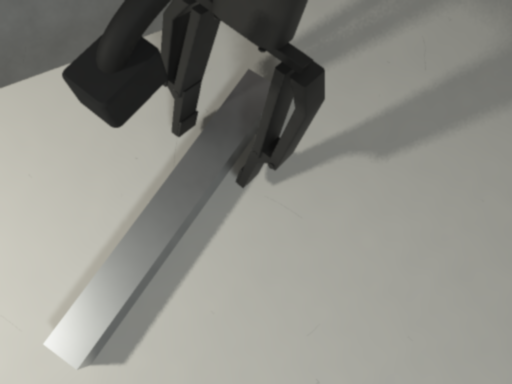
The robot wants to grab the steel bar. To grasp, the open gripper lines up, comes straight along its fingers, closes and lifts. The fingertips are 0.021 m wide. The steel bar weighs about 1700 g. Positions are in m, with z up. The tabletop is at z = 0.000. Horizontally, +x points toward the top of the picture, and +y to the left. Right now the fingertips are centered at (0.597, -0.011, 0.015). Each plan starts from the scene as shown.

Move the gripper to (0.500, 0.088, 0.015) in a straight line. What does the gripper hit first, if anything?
The steel bar

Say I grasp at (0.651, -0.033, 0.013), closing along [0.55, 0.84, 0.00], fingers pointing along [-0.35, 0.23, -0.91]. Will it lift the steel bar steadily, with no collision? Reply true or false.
false

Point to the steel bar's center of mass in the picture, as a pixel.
(172, 210)

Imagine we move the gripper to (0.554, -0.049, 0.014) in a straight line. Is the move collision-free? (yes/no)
no
